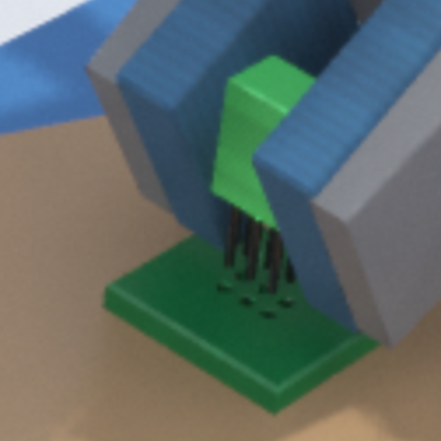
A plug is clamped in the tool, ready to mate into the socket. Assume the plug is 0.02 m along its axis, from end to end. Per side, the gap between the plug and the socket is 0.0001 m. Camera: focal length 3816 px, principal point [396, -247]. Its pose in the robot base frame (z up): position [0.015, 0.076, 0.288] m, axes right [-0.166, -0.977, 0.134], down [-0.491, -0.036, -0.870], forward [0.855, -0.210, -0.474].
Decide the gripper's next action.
It's lined up and straight, so slide it straight in.
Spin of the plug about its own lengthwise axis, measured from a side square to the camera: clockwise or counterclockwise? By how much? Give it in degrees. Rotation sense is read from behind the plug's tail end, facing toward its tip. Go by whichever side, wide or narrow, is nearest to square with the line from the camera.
35° clockwise
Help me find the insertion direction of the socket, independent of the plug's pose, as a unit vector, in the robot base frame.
[0.00, 0.00, -1.00]
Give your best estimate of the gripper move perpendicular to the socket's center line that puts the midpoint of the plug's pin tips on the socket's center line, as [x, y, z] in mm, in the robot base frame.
[0.0, 0.1, 0.0]
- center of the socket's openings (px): [255, 294]
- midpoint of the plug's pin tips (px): [259, 272]
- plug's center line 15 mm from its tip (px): [280, 135]
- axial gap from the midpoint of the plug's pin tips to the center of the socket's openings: 2.5 mm
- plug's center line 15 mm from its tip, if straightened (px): [279, 134]
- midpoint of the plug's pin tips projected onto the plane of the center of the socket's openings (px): [256, 294]
